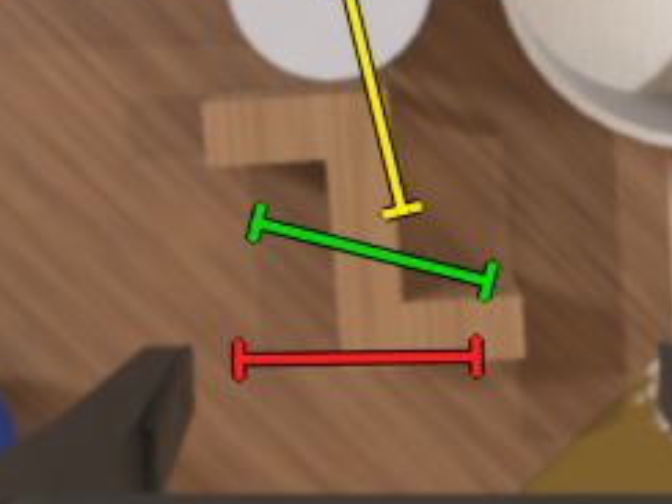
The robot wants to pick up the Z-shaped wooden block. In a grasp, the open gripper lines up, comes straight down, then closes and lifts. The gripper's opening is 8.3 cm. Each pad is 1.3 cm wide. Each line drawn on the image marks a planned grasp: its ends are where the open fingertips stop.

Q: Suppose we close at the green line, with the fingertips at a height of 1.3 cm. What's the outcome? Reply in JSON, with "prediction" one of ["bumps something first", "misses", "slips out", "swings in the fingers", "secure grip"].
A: {"prediction": "bumps something first"}
